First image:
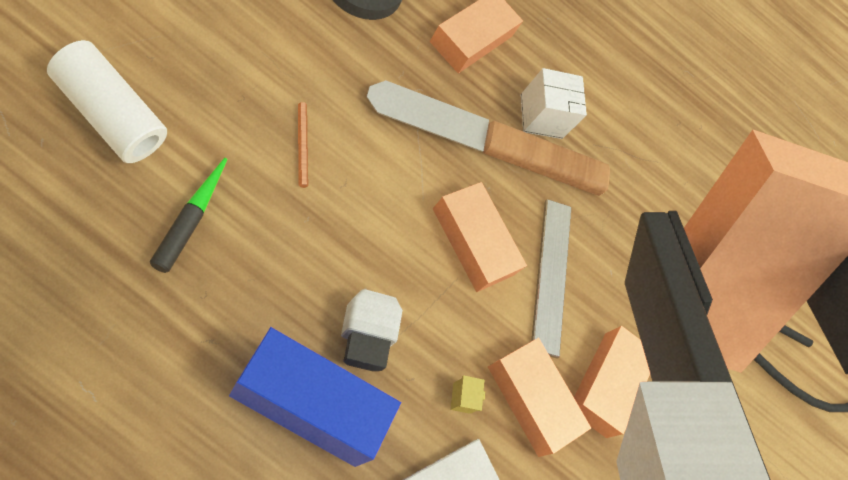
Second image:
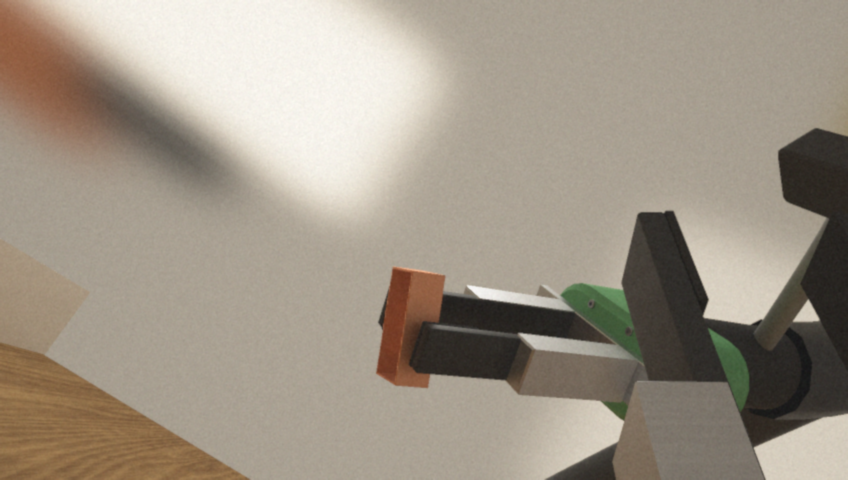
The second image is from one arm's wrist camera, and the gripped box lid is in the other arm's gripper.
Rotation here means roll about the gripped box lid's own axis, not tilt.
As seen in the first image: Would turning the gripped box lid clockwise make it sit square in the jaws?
No
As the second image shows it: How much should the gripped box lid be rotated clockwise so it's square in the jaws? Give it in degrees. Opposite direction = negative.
+18
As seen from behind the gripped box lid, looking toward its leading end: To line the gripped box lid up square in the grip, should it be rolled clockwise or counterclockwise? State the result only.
Counterclockwise
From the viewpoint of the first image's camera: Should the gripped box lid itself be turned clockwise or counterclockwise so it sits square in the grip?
Counterclockwise
